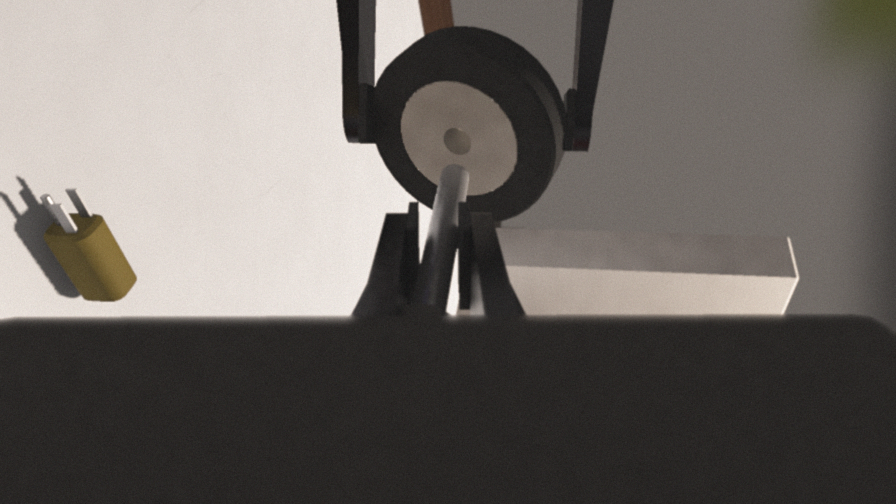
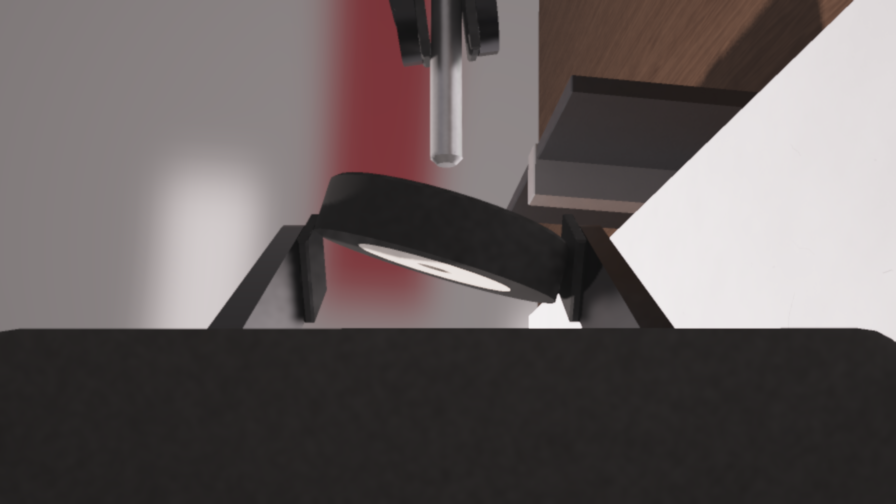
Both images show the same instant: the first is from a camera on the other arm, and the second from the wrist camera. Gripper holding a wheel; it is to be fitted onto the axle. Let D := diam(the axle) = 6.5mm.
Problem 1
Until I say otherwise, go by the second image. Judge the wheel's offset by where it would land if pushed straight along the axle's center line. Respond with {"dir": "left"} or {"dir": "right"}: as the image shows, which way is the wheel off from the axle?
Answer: {"dir": "right"}
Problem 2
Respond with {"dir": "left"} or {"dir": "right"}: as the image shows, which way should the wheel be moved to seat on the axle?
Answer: {"dir": "left"}
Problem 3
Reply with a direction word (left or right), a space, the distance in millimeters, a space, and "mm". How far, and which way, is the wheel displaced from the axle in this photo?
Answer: right 1 mm
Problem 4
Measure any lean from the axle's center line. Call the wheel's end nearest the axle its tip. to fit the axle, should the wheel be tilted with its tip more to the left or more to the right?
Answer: left
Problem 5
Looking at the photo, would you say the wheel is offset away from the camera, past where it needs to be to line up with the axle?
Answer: No
